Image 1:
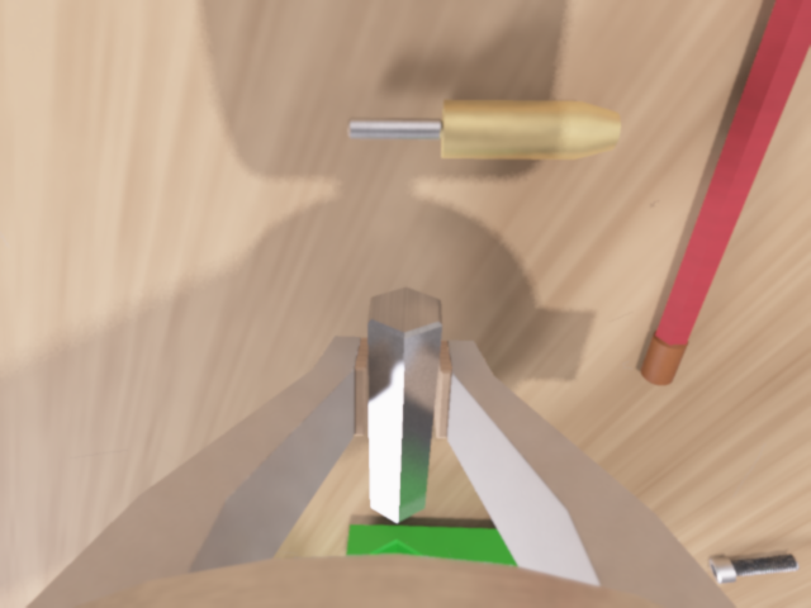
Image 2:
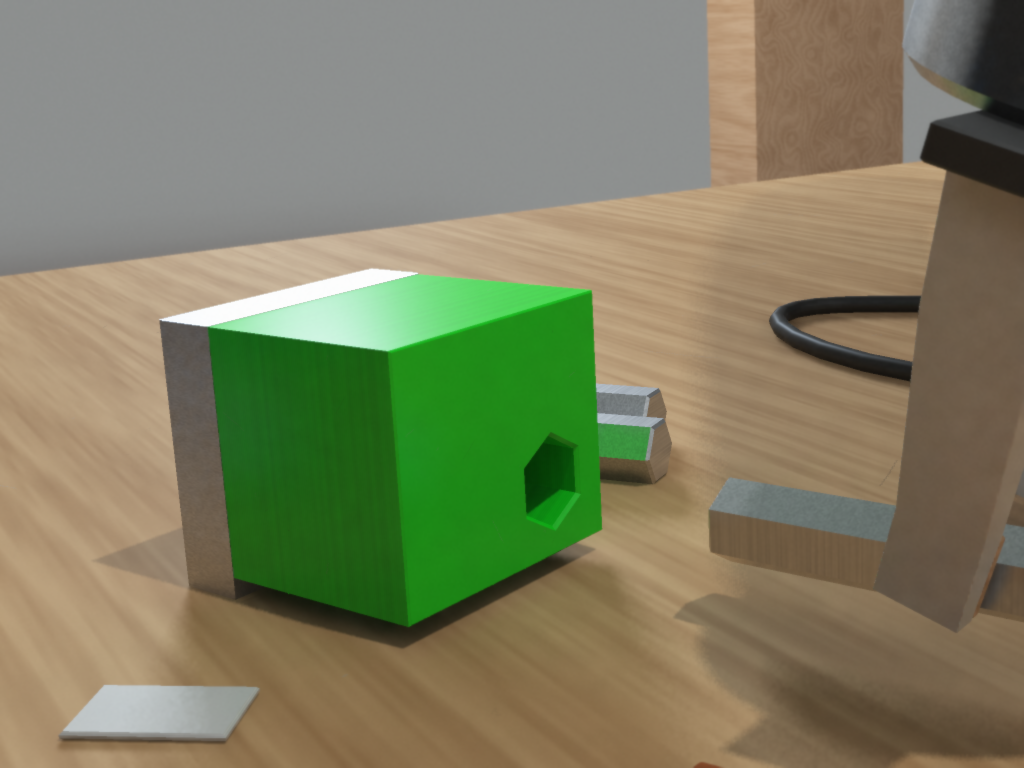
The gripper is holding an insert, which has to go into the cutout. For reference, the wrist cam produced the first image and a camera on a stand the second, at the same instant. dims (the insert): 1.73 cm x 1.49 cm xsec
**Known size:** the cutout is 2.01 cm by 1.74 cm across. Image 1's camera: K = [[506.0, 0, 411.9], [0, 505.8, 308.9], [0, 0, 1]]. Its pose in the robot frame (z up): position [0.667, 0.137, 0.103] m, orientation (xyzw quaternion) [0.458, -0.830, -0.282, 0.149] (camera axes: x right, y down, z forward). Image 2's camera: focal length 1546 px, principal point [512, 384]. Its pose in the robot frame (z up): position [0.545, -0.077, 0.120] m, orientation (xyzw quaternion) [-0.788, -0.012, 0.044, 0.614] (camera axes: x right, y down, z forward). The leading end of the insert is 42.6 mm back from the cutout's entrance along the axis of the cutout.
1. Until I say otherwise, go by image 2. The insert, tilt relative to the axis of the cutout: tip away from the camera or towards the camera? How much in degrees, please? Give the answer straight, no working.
0 degrees

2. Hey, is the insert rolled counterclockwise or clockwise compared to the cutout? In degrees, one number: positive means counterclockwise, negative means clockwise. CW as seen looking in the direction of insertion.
0
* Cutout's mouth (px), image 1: [395, 570]
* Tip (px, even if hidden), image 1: [398, 495]
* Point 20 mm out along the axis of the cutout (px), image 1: [396, 539]
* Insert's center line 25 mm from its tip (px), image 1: [400, 439]
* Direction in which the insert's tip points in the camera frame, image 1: [-0.04, 0.79, 0.61]
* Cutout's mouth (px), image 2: [553, 481]
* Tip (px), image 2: [727, 519]
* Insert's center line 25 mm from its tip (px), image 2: [844, 541]
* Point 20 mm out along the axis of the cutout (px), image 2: [631, 496]
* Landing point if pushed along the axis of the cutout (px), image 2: [553, 486]
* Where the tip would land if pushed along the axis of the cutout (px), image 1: [395, 568]

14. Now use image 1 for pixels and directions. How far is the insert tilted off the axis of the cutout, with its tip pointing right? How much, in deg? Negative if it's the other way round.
0

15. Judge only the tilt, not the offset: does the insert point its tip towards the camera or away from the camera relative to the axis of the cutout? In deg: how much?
0 degrees
